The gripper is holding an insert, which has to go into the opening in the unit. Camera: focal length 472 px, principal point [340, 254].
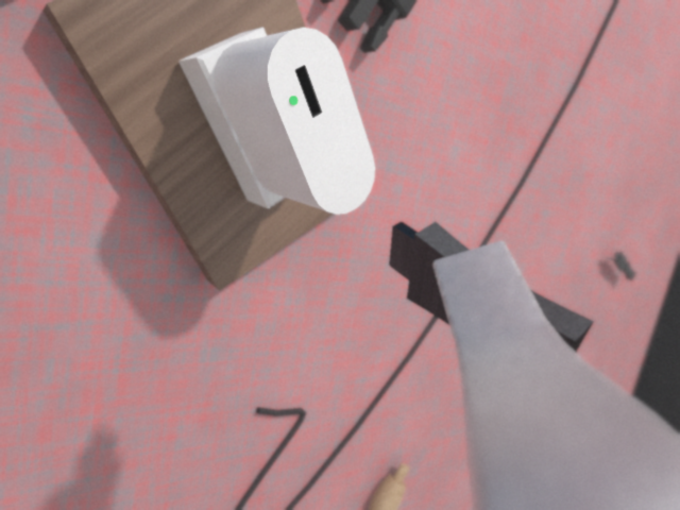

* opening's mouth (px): [308, 91]
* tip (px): [394, 243]
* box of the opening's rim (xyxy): [295, 65, 321, 116]

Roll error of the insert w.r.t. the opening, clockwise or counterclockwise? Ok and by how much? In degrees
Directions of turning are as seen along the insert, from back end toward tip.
clockwise, 8°

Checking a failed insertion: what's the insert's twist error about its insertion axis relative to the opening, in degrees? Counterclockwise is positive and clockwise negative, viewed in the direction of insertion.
-8°
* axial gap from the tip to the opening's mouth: 29.1 mm

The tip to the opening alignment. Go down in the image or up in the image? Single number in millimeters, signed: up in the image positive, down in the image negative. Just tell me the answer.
25.7

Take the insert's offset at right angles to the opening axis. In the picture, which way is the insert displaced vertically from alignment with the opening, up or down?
Down

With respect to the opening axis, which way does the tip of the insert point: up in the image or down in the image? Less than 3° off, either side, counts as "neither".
up

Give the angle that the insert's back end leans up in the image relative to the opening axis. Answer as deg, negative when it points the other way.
-16

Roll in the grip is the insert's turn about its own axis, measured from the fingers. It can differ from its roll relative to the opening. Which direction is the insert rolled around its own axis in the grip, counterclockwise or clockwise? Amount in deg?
clockwise, 11°

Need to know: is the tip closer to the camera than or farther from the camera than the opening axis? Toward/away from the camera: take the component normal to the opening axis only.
farther

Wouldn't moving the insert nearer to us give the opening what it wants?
Yes
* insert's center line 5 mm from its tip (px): [414, 258]
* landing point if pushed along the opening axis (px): [309, 213]

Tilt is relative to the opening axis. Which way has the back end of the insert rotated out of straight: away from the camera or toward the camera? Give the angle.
Away from the camera, 12°
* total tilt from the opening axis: 20°
